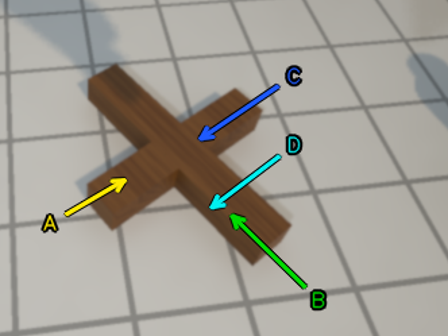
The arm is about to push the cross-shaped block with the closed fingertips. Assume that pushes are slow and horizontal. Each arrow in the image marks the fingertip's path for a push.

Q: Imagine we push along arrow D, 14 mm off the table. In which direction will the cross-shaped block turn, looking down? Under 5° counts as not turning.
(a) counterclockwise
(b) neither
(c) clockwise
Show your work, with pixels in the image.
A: The push goes from [278, 156] to [212, 207].
In the image, it goes mostly left.
The center of mass is at [177, 154]. Projected to the push's height, it's at [178, 150].
The push's line passes below the center of mass.
Pushing left, below the center of mass, turns it clockwise.
Answer: c
